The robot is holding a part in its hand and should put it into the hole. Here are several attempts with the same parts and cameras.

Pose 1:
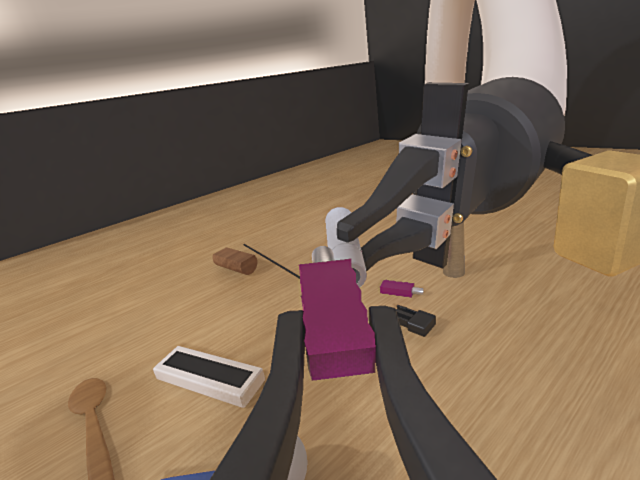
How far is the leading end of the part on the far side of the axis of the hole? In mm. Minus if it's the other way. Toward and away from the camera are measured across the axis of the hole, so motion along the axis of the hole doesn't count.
-9.9

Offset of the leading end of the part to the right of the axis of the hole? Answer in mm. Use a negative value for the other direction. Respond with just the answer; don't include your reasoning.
-7.4

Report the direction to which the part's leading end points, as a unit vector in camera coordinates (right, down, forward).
[-0.08, -0.48, 0.87]

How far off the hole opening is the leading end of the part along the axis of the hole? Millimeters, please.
0.4 mm

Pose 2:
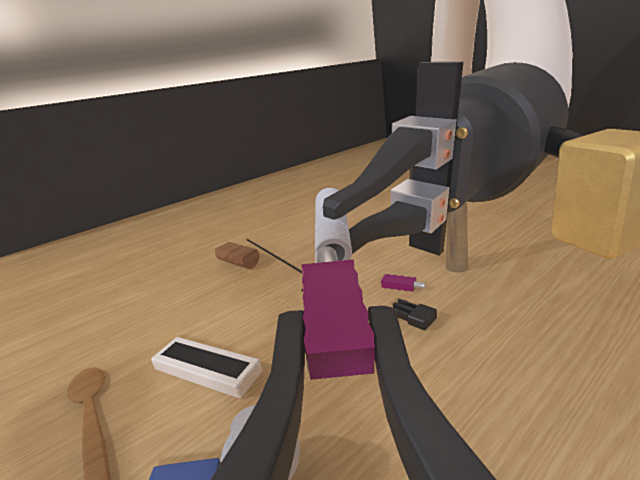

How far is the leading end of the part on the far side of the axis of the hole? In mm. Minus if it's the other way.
-0.6

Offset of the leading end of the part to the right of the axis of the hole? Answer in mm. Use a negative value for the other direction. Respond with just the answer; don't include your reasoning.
-2.4

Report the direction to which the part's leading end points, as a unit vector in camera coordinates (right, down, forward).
[-0.05, -0.47, 0.88]

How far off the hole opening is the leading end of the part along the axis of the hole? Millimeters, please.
1.5 mm

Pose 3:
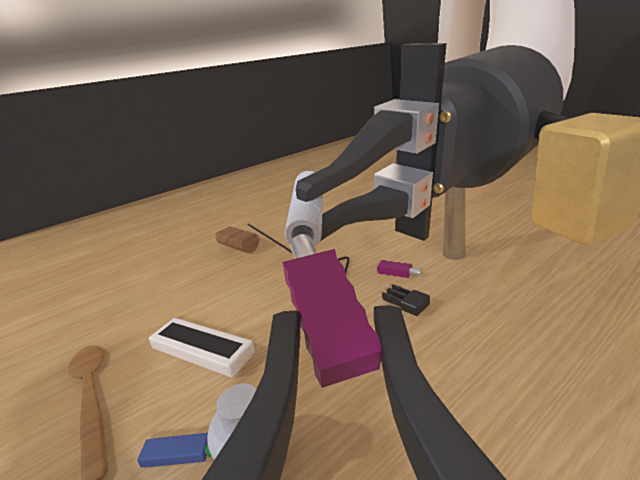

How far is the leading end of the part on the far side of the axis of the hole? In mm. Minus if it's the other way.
-1.9

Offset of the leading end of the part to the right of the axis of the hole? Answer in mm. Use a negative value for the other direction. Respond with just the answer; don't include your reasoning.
-0.4

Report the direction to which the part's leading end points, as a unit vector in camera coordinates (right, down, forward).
[-0.29, -0.62, 0.73]

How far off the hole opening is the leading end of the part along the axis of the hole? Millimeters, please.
7.3 mm

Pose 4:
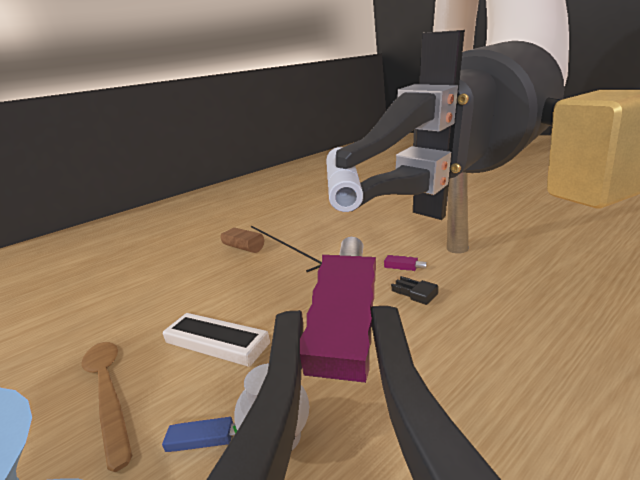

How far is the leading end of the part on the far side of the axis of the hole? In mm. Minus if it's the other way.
6.8

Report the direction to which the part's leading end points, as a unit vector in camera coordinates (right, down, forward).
[0.18, -0.58, 0.79]

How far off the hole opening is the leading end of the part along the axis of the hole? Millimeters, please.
20.3 mm

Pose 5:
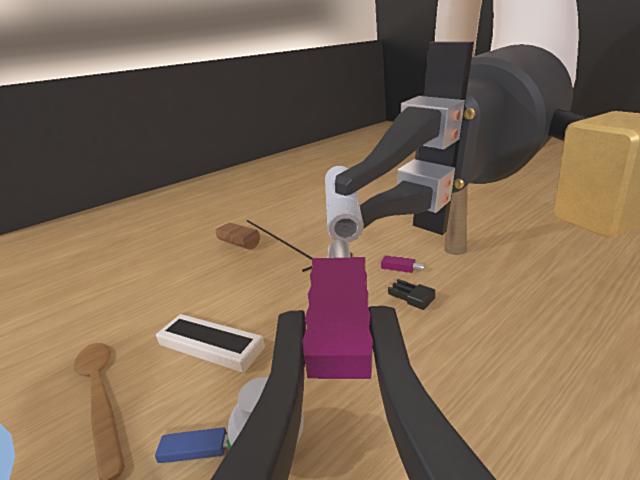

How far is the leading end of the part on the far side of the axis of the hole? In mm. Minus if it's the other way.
1.5

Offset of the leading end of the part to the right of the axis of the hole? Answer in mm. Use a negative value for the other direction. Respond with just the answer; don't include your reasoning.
-2.7

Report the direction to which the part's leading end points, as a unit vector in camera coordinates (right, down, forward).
[0.06, -0.54, 0.84]

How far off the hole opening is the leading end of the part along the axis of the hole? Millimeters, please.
8.8 mm

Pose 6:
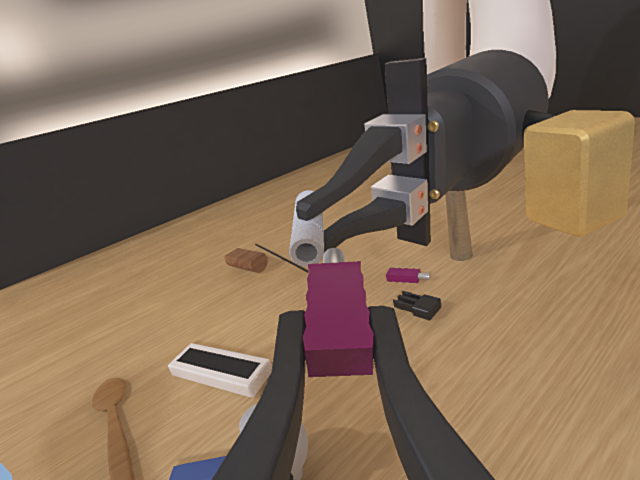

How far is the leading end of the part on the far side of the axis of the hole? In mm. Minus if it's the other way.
-3.8

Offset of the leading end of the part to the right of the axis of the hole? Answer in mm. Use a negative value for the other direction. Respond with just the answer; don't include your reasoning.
8.8

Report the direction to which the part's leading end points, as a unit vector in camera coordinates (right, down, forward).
[0.02, -0.45, 0.89]

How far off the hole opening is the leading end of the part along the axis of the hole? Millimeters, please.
8.3 mm

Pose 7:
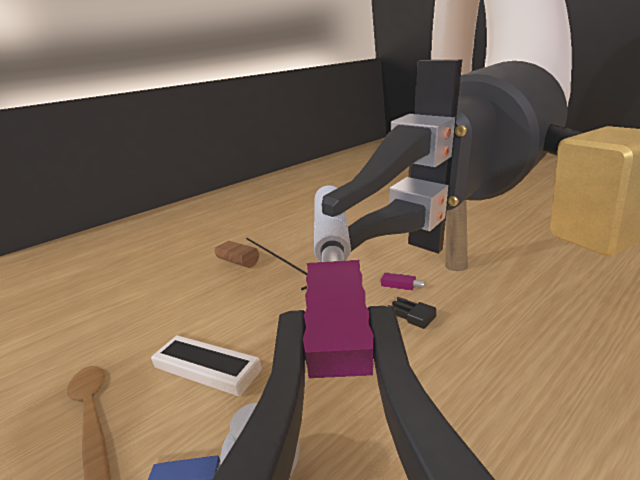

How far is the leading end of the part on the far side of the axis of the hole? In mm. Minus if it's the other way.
0.0

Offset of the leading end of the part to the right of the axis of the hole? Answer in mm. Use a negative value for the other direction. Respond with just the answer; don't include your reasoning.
0.0

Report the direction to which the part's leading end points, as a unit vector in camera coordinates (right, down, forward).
[0.01, -0.48, 0.88]

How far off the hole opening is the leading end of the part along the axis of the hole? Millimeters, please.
2.3 mm
